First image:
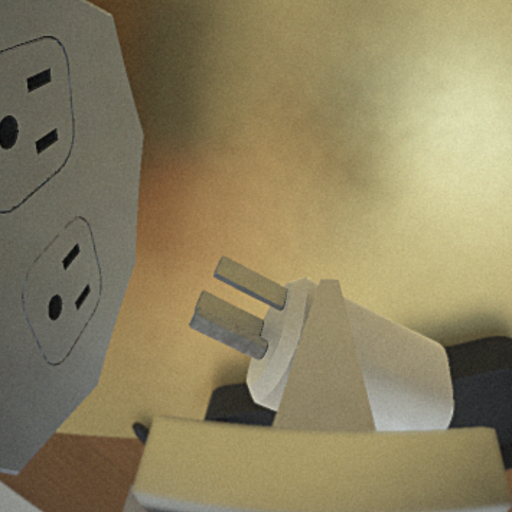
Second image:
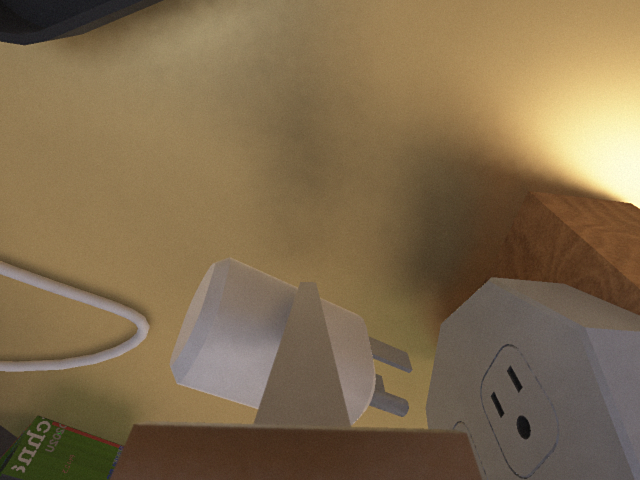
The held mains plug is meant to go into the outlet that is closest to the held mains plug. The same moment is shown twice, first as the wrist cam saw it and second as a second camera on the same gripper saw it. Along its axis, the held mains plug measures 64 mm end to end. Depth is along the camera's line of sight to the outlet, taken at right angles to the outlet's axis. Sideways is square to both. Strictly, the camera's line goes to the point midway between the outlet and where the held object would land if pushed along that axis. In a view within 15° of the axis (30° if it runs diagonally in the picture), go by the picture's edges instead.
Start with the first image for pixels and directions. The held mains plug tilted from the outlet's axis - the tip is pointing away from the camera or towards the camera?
towards
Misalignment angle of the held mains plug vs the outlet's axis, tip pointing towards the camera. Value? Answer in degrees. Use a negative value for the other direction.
18
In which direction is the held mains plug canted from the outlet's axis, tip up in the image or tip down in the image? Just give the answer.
up
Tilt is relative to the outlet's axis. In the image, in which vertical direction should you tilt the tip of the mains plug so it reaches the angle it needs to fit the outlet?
Down
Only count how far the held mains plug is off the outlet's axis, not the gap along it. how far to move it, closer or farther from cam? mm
closer, 2.4 mm
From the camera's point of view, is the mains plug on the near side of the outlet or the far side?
The far side.
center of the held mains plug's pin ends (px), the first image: (200, 297)
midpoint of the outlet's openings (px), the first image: (67, 290)
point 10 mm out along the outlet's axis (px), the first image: (102, 298)
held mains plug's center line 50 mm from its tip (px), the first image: (386, 383)
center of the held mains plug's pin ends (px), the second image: (399, 389)
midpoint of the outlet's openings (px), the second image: (513, 407)
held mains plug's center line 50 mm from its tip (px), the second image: (245, 330)
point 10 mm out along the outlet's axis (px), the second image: (481, 406)
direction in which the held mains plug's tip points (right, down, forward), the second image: [0.84, 0.43, 0.33]
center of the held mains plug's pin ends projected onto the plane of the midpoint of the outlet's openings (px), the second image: (504, 395)
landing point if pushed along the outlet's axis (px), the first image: (75, 273)
